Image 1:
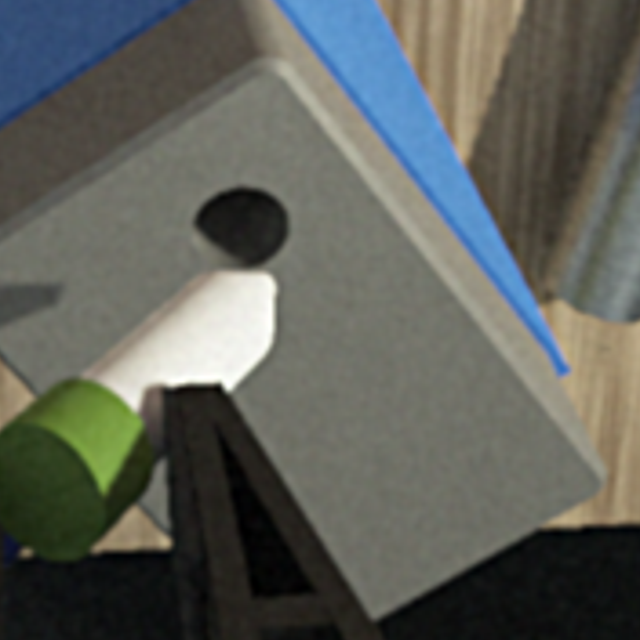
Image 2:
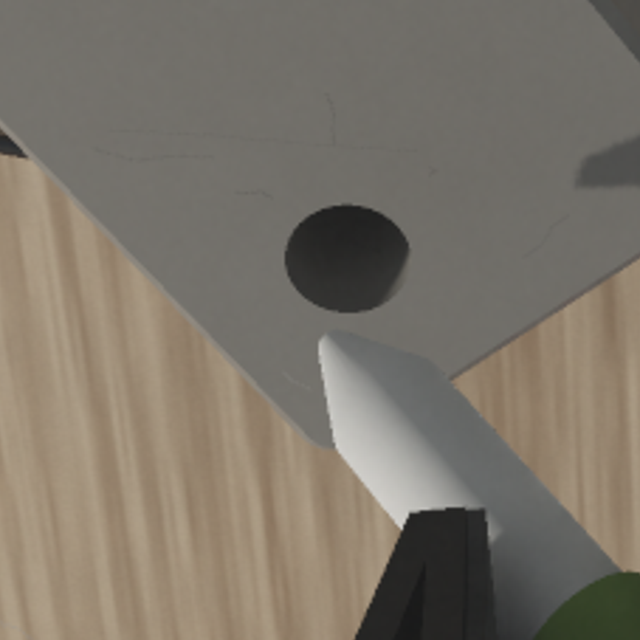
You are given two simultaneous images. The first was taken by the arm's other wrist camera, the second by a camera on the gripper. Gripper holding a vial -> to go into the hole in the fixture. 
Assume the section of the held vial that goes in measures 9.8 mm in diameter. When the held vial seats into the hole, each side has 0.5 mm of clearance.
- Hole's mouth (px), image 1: (240, 228)
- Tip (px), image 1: (263, 284)
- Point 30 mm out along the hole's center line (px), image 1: (289, 413)
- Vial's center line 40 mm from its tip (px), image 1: (60, 474)
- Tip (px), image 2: (331, 342)
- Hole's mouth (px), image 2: (348, 259)
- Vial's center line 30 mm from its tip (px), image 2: (547, 595)
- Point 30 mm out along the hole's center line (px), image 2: (320, 492)
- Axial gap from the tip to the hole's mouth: 11.0 mm
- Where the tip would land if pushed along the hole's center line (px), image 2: (340, 265)
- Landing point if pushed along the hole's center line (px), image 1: (246, 224)
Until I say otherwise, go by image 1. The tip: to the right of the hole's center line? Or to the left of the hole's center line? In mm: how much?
Right, 0.8 mm
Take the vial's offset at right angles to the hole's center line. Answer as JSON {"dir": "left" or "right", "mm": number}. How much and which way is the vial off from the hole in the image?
{"dir": "right", "mm": 0.8}
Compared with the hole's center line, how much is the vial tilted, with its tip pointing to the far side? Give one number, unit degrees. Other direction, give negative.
18
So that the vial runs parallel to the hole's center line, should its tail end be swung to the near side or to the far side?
Far side
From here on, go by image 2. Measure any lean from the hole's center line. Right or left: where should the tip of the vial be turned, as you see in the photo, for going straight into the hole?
right
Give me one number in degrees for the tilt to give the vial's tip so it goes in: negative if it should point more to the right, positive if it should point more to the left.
-35°
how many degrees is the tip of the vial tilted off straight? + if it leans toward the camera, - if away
+4°
